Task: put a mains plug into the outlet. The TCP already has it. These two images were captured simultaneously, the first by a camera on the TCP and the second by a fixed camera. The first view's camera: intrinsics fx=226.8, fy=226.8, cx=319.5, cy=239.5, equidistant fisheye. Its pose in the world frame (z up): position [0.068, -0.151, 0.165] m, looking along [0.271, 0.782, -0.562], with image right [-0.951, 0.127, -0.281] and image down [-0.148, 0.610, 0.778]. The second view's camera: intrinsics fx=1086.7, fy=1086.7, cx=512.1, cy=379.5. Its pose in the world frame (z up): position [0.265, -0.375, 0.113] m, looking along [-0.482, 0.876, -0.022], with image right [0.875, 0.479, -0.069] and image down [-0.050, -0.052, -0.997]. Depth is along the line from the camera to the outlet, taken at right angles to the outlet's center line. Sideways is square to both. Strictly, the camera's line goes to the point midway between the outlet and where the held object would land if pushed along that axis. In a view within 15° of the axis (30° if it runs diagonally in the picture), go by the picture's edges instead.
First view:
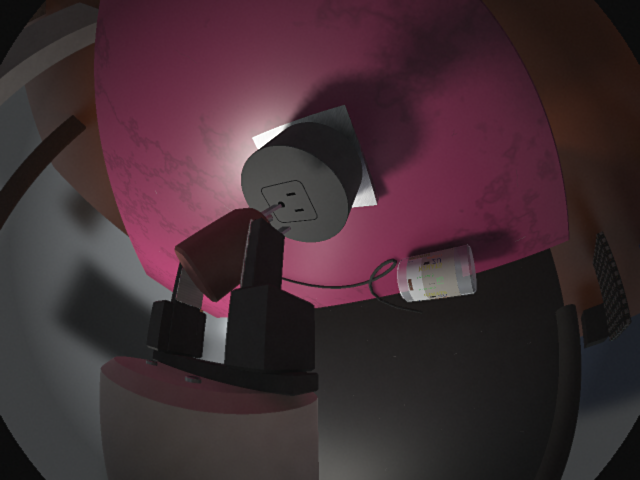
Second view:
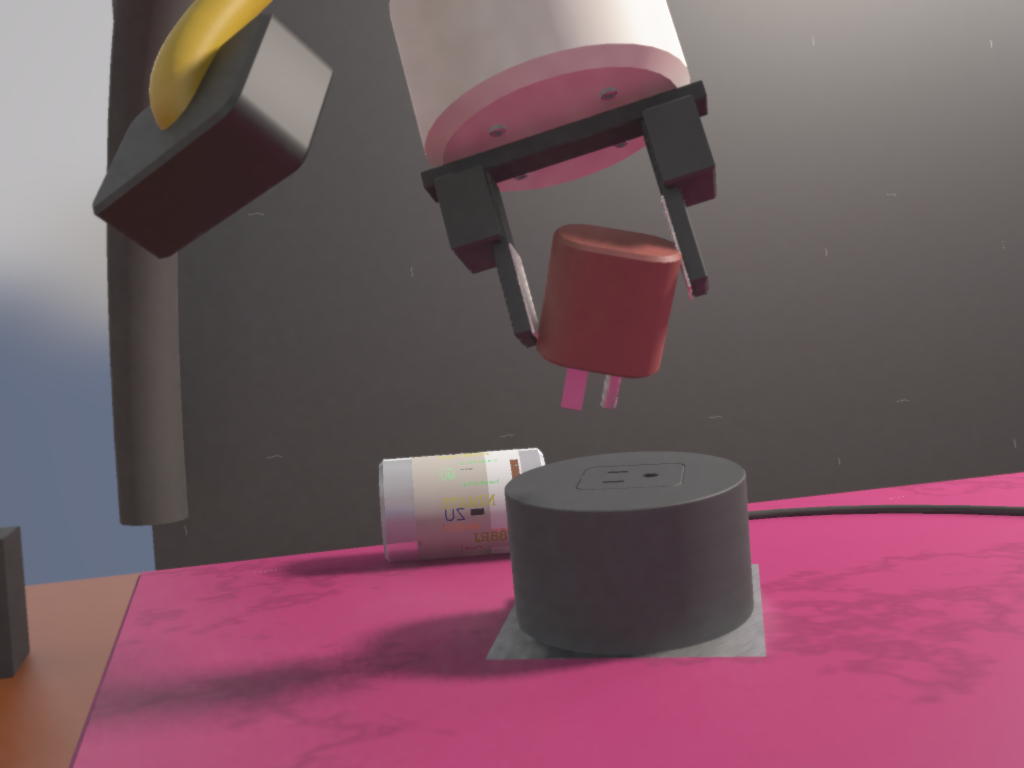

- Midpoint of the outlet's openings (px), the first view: (288, 203)
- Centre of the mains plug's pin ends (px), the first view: (276, 216)
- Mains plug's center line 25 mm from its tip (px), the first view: (239, 241)
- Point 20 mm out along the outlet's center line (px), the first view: (274, 223)
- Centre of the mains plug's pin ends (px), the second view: (589, 403)
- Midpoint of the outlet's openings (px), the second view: (631, 476)
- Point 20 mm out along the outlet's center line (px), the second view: (626, 414)
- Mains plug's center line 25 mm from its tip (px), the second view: (602, 328)
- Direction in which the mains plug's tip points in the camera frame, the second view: [-0.13, 0.91, 0.39]
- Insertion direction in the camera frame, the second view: [0.09, 0.99, 0.14]
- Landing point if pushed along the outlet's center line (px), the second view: (595, 484)
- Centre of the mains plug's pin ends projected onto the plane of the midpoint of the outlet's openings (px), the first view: (296, 189)
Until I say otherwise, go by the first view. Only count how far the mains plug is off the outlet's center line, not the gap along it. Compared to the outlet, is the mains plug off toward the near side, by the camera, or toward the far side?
Toward the near side, 13.5 mm.
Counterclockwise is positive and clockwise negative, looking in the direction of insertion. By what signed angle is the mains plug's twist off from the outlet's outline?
+4°
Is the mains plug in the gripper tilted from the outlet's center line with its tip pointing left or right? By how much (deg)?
Right, 19 degrees
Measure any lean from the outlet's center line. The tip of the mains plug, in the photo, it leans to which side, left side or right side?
right
